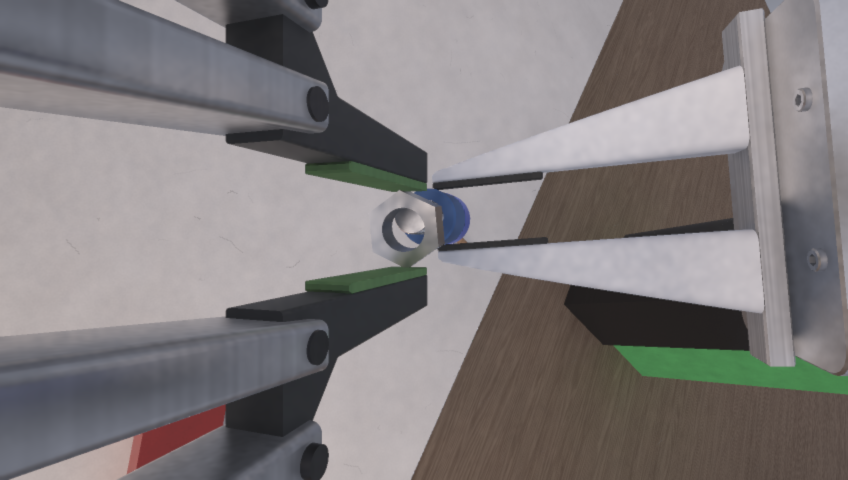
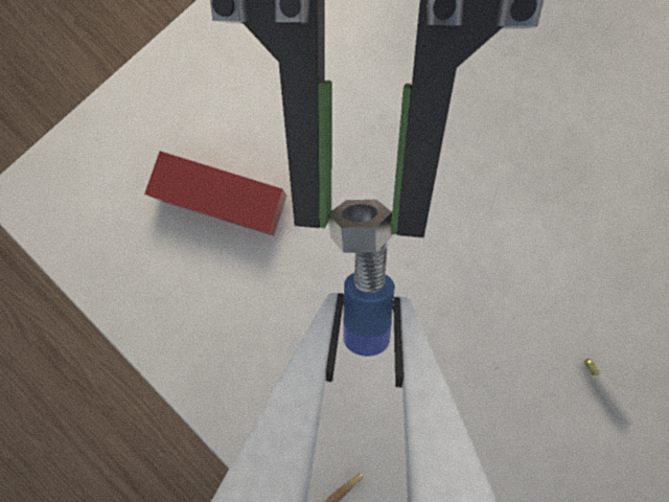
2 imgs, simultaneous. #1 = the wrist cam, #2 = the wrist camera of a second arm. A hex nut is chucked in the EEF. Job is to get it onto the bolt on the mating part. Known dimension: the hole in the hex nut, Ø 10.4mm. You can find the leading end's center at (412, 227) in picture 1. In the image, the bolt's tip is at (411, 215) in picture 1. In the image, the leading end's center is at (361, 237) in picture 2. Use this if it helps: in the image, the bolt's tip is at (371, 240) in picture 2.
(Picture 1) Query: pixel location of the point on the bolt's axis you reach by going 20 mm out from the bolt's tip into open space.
(385, 211)
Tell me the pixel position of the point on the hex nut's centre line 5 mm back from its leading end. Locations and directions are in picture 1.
(406, 228)
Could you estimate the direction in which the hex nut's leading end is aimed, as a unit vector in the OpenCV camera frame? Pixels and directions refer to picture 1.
[0.22, -0.08, 0.97]
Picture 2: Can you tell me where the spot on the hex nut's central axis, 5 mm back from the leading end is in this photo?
(360, 223)
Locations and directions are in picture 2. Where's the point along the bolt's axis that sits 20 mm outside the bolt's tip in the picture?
(375, 177)
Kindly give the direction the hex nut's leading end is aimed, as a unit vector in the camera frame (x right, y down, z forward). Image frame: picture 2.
[0.08, 0.82, 0.57]
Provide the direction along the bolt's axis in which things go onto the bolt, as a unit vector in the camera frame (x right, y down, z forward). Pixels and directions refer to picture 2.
[-0.01, 0.83, 0.56]
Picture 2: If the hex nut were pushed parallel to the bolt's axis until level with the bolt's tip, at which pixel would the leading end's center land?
(361, 240)
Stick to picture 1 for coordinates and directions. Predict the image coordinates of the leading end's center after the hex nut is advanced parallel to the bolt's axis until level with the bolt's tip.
(412, 227)
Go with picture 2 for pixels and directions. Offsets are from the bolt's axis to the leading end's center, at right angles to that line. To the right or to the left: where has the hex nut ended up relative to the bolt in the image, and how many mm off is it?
To the left, 3.2 mm
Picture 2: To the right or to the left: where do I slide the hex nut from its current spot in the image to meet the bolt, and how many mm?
To the right, 3.2 mm
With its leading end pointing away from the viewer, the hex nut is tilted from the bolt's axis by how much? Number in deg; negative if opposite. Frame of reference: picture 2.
1
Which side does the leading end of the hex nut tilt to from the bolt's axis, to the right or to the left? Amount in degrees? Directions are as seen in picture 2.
Right, 5°
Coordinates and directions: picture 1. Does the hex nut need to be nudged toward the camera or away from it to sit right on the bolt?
Away from it
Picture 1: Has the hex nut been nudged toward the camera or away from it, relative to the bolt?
Toward it
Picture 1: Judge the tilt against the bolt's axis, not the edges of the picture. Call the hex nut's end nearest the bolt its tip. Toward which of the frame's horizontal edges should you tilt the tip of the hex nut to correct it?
Toward the bottom edge
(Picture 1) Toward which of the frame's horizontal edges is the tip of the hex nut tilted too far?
Toward the top edge
